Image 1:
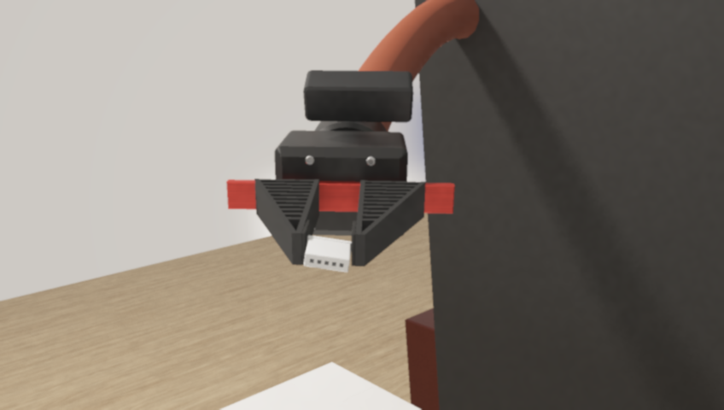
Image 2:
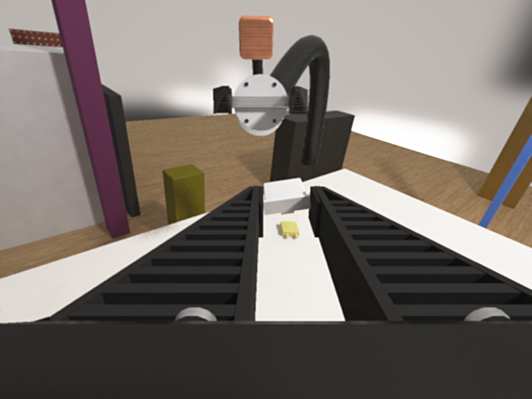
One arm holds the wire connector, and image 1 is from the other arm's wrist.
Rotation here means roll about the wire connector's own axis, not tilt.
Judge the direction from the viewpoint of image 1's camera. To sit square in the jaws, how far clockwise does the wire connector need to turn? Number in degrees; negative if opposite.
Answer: -8
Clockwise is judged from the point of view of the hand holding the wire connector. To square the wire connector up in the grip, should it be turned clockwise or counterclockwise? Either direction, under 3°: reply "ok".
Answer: clockwise
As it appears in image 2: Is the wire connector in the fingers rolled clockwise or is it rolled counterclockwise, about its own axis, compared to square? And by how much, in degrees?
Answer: 8° counterclockwise
